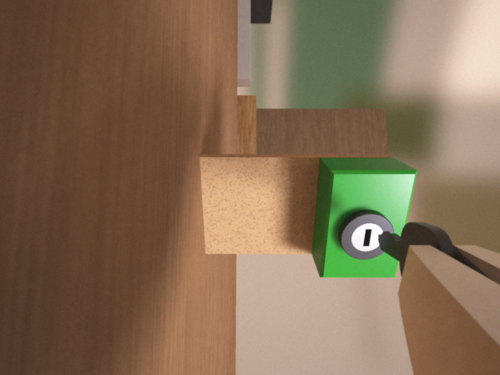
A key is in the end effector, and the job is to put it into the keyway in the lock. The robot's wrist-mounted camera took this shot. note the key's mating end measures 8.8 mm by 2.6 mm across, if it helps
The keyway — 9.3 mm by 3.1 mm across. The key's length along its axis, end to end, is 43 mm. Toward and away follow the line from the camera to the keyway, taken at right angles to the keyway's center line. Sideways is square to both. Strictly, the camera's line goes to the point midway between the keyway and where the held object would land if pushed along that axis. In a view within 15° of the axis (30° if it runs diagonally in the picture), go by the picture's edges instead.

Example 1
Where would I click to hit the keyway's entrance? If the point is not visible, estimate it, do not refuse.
(367, 237)
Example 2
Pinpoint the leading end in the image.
(381, 237)
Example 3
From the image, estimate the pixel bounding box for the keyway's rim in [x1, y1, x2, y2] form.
[362, 228, 372, 246]
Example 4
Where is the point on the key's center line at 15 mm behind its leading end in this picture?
(398, 247)
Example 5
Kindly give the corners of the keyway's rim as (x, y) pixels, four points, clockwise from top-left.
(365, 228), (372, 228), (369, 246), (362, 246)
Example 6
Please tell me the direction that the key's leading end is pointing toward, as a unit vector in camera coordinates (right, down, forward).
[0.01, -0.07, 1.00]
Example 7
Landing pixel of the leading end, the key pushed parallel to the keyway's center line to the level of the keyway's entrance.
(370, 224)
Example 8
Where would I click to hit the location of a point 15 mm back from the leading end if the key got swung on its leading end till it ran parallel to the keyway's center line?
(397, 257)
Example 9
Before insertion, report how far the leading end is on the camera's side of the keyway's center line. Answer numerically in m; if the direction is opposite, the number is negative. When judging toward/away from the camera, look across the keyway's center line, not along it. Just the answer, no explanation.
0.0053
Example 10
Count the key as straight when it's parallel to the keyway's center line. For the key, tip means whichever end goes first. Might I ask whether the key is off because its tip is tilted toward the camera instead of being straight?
No
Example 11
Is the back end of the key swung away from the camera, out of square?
No
